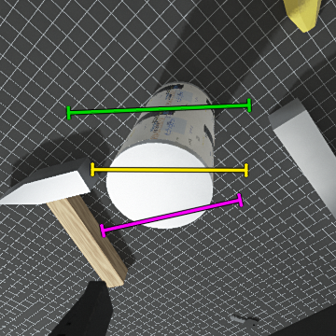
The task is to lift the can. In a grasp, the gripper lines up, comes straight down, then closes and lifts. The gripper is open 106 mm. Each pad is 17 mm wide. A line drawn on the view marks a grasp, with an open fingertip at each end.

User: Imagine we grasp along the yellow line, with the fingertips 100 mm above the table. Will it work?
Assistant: Yes
